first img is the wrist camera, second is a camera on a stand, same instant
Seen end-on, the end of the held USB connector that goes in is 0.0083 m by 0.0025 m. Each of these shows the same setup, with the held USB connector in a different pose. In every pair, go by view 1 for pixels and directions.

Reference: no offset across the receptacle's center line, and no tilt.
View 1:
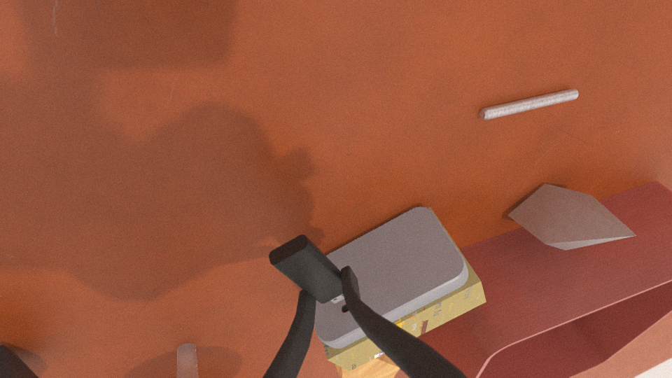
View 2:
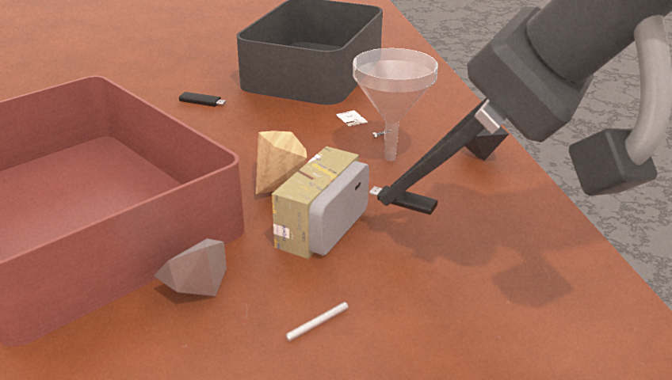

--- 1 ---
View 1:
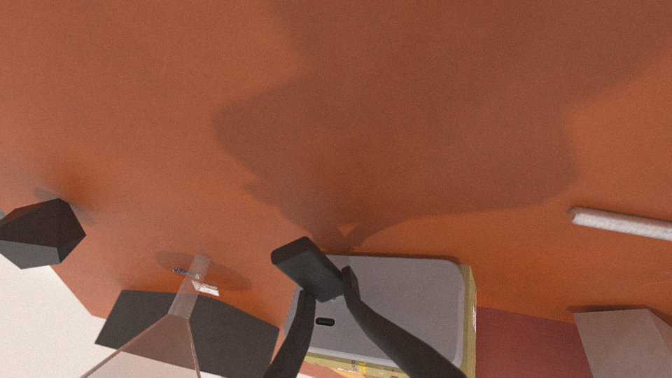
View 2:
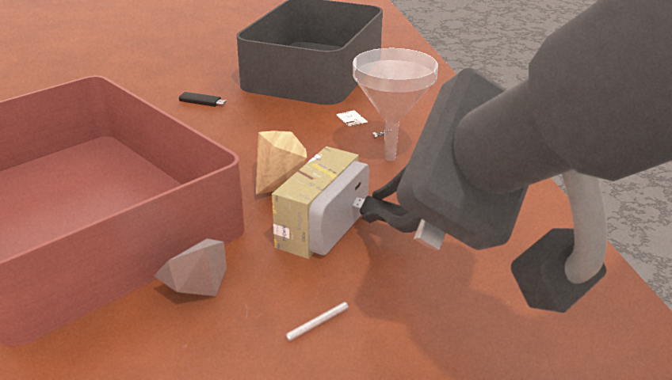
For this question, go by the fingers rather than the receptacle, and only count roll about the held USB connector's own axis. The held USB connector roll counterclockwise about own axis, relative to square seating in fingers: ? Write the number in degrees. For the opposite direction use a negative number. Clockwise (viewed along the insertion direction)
-4
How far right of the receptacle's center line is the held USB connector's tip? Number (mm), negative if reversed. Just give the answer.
6.9
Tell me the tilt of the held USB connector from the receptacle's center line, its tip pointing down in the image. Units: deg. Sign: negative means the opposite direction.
0
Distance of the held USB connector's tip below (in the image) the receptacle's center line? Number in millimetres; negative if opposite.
-8.9
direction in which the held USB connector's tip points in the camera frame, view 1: [0.36, 0.55, 0.75]

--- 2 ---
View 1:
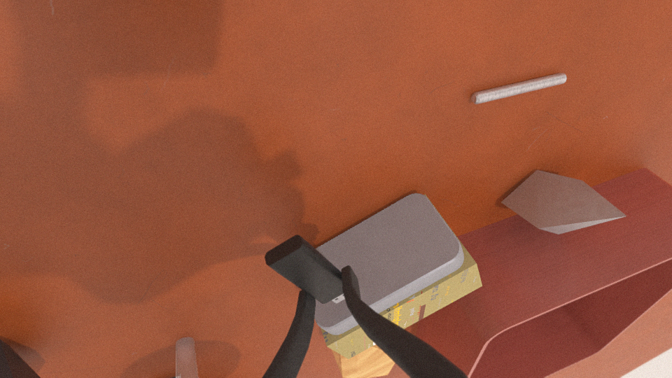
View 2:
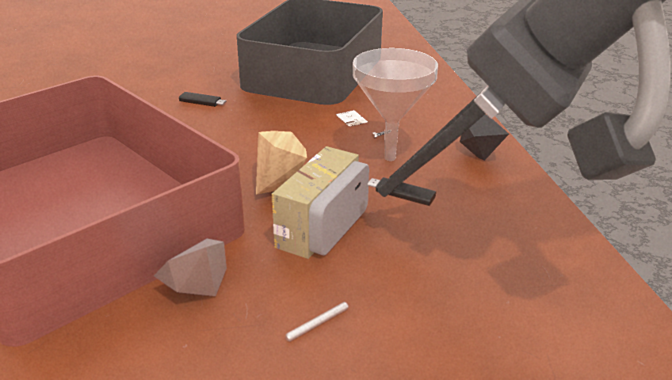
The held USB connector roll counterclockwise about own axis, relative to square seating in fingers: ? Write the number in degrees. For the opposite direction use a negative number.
0
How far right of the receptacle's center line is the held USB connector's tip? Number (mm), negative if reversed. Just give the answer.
0.5
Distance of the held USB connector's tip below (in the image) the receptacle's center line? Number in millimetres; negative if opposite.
5.3
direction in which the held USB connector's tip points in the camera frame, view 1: [0.44, 0.55, 0.72]

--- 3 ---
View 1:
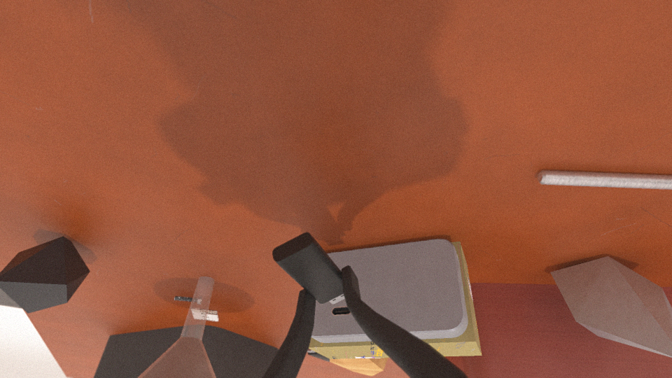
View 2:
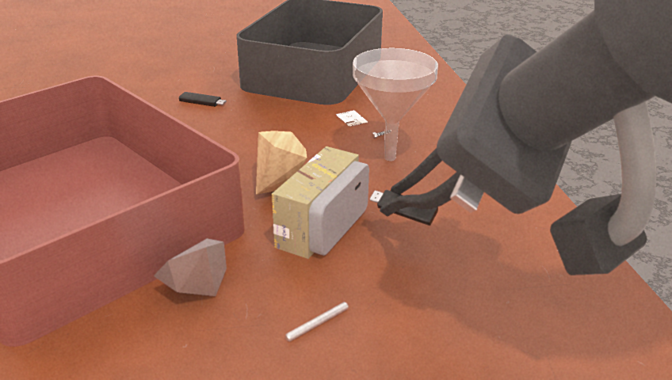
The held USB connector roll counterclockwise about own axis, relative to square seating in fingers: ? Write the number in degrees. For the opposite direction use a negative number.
0
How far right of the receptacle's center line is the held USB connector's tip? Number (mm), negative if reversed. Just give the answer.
4.8
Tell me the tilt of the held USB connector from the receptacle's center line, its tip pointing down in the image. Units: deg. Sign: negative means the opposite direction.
2
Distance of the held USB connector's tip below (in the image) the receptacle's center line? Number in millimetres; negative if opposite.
-0.6
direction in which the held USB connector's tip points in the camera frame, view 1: [0.35, 0.58, 0.74]

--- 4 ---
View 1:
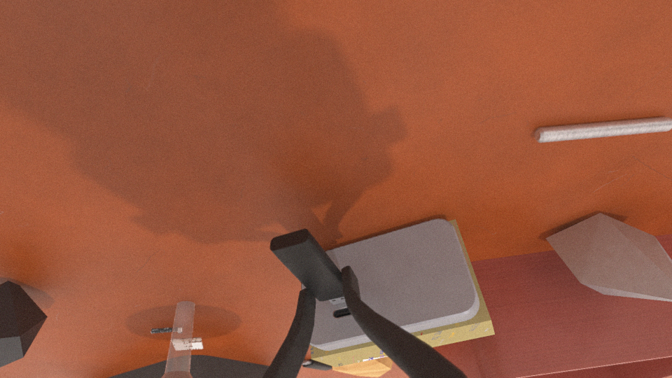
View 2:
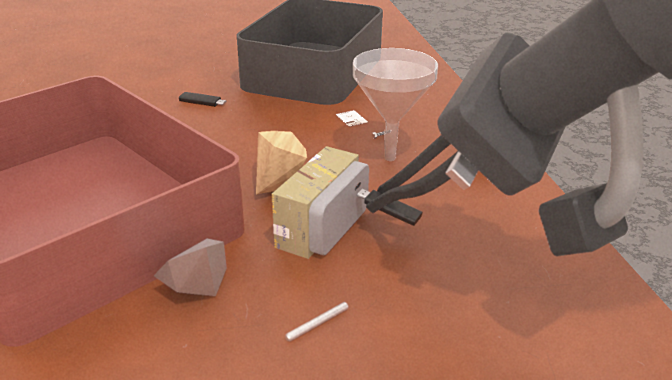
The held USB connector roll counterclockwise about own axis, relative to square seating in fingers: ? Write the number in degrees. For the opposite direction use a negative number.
-15
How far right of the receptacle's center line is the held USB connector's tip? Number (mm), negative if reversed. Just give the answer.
-0.5
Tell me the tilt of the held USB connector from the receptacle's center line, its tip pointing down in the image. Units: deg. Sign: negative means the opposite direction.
10
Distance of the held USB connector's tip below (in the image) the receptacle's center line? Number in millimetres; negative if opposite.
-4.4
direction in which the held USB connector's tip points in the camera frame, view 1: [0.38, 0.64, 0.67]
